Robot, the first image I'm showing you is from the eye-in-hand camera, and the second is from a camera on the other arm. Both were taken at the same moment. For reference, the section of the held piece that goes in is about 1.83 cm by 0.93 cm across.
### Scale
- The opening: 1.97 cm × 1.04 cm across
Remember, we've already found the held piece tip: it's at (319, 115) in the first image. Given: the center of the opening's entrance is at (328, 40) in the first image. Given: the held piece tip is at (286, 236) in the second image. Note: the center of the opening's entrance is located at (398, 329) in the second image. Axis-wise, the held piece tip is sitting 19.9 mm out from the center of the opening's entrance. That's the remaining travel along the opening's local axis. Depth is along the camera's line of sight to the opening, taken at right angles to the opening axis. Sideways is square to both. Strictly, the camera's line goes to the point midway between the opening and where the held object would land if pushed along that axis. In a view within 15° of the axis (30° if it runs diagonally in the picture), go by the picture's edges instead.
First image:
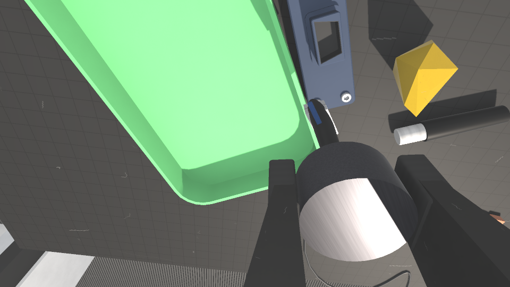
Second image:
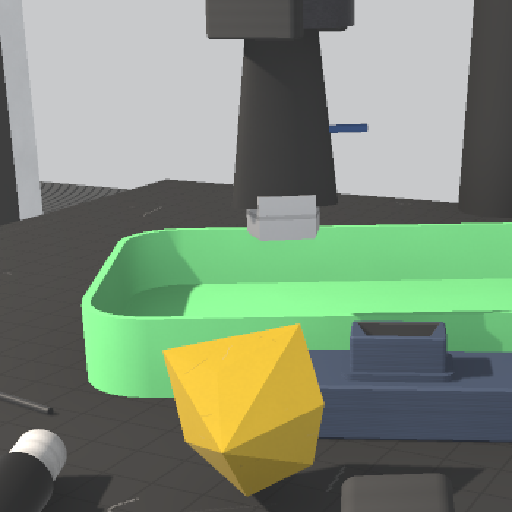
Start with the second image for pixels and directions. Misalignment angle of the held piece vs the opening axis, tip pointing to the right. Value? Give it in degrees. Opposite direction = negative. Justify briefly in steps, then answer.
Tip at (286, 236)
30 mm back along its center line: (283, 111)
If it were straight, that would be at (283, 111)
The difference has a component of 0.1 px to the right
At about 4.21 px/mm, that's 0.1 / 4.21 = 0.0 mm
Its back end leans asin(0.0 / 30) = 0° that way
=> 0

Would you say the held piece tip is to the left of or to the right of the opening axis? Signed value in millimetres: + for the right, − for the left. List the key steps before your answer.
Tip at (286, 236), opening at (398, 329)
Gap along the axis ≈ 19.9 mm
Pushed straight in, it lands at (287, 313)
Its miss has a component of 110.7 px to the left
Scale that way ≈ 4.05 px/mm
Offset = 110.7 / 4.05 = 27.3 mm
=> -27.3

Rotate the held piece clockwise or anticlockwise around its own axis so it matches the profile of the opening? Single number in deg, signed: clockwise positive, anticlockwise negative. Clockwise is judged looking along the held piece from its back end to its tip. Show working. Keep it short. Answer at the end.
Across its tip, its midline runs from (251, 237) to (320, 234)
Matched to the opening, that would run from (251, 235) to (320, 236)
So it's rolled about 13° anticlockwise
=> 13

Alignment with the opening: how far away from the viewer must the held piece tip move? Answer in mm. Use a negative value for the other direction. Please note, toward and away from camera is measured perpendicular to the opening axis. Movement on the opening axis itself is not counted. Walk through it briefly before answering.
The second image: tip at (286, 236), opening at (398, 329)
The first image: tip at (319, 115), opening at (328, 40)
Let g be the gap along the axis, d the offset away from the second image's camera, and s the offset to the right in the second image
s ≈ -27.4 mm
In the second image it looks 22.6 mm out along the axis: 0.95 g + 0.3 d + 0.02 s = 22.6
In the first image it looks -24.9 mm across the axis (right is positive): -0.88 d + 0.48 s = -24.9
Solving: g = 20.2 mm, d = 13.4 mm
=> -13.4
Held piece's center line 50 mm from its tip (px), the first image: (343, 186)
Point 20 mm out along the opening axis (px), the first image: (337, 50)
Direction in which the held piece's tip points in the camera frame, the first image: [0.05, -0.54, 0.84]
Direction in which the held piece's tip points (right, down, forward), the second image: [0.01, 0.93, 0.36]
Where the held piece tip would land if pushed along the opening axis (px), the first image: (314, 98)
